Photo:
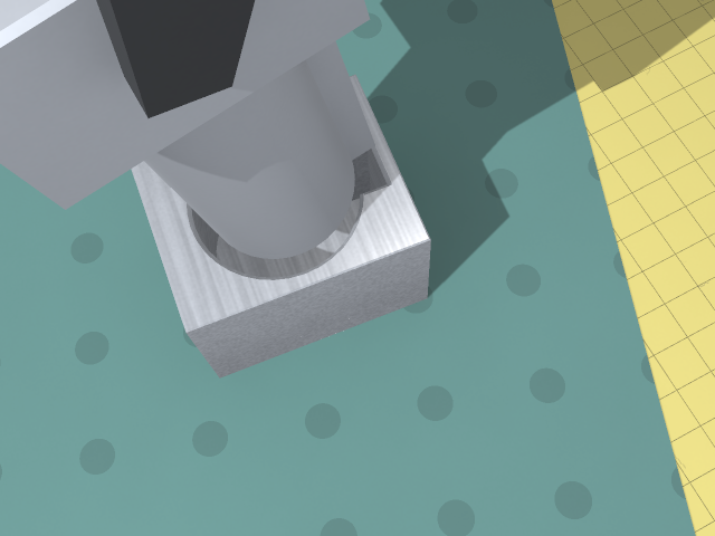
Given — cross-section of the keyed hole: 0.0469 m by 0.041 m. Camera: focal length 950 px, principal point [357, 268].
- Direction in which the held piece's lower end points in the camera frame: [0.17, 0.27, 0.95]
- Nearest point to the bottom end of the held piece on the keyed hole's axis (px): [272, 189]
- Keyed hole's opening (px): [274, 196]

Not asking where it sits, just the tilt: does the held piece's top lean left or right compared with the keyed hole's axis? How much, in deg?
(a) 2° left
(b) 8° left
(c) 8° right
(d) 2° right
b

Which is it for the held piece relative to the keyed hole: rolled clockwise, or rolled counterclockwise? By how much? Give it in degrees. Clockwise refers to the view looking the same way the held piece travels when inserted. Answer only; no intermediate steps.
Counterclockwise, 9°
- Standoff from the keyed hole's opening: 4.1 mm

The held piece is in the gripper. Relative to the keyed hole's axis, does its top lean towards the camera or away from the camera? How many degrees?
Towards, 3°

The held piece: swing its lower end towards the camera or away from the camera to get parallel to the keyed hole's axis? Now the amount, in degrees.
Towards, 3°
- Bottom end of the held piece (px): [279, 186]
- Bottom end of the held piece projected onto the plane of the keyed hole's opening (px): [281, 193]
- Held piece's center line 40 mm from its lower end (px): [230, 115]
